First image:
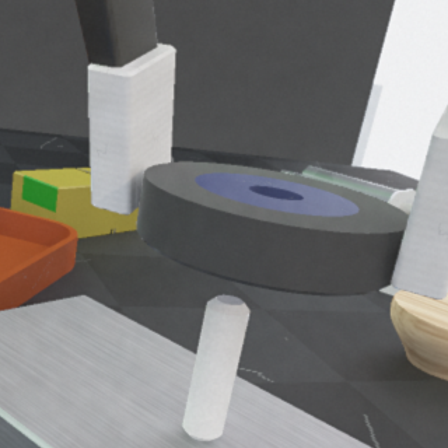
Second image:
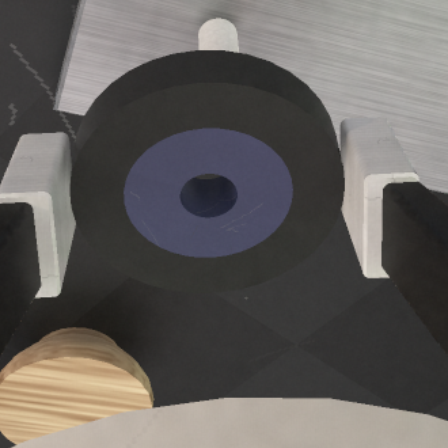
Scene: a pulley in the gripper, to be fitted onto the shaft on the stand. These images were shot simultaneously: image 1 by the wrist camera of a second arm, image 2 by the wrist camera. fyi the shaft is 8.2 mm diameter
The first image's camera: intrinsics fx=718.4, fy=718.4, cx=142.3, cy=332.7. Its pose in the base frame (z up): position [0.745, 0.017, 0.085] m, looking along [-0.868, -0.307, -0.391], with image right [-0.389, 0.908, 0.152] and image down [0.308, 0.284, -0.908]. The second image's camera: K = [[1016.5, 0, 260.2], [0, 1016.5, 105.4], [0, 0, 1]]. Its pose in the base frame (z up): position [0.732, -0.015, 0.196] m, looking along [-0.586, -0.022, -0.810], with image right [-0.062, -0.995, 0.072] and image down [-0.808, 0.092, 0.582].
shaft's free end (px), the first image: (230, 300)
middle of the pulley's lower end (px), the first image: (263, 249)
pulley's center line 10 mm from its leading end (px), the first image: (275, 195)
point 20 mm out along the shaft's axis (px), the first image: (252, 196)
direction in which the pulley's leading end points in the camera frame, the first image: [-0.15, 0.91, 0.39]
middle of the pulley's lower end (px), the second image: (206, 158)
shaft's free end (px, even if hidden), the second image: (223, 113)
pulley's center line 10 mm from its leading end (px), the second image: (208, 193)
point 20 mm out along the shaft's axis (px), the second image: (228, 181)
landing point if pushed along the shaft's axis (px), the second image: (205, 123)
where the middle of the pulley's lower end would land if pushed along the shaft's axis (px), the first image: (251, 302)
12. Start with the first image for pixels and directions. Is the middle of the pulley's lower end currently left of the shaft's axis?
no
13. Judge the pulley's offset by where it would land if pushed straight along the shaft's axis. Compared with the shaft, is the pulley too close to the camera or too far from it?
Too far
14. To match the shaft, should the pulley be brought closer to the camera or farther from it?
Closer
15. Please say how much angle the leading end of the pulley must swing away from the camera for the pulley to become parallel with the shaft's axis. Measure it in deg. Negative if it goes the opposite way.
0
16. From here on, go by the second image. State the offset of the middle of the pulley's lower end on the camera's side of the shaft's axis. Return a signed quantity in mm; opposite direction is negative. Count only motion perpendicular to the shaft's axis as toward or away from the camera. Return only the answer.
-2.1
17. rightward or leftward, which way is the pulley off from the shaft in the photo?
leftward
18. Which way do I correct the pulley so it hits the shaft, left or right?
right
